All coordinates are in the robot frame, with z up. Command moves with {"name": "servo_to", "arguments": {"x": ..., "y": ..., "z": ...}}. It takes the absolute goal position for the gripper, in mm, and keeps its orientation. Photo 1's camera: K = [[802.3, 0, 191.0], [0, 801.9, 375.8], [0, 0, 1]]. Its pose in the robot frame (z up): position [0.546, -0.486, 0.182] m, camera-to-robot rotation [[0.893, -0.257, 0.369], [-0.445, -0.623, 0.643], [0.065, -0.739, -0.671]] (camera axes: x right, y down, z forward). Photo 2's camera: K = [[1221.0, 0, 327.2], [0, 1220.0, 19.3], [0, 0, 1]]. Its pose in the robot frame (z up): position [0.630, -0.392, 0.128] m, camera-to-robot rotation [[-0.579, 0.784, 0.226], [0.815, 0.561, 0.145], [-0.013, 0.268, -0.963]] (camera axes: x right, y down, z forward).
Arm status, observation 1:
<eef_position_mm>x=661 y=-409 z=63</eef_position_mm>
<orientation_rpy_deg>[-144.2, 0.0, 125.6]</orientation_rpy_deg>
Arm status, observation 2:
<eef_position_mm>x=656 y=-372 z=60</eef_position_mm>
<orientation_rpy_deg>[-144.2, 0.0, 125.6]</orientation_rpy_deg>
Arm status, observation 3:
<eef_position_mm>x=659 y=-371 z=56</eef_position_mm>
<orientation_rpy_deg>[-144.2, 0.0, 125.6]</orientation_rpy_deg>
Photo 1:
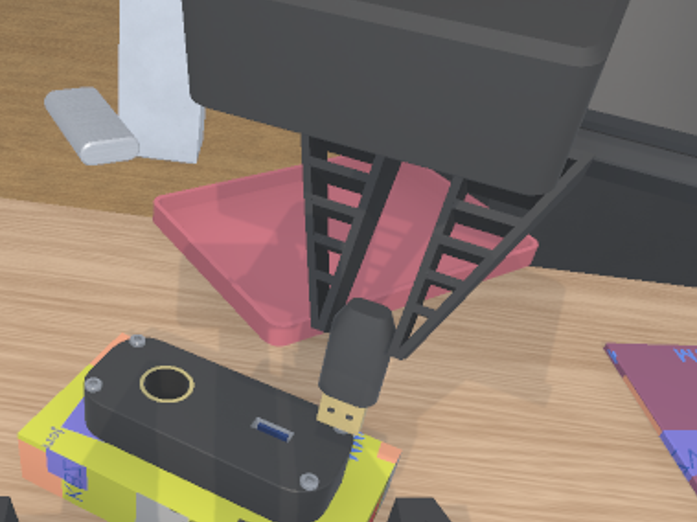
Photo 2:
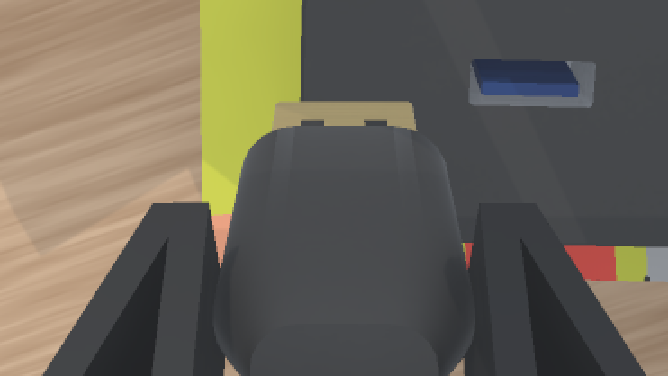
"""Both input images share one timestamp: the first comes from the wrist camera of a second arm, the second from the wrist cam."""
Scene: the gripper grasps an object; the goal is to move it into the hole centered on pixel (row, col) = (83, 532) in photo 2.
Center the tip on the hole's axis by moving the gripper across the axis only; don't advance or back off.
{"name": "servo_to", "arguments": {"x": 649, "y": -356, "z": 56}}
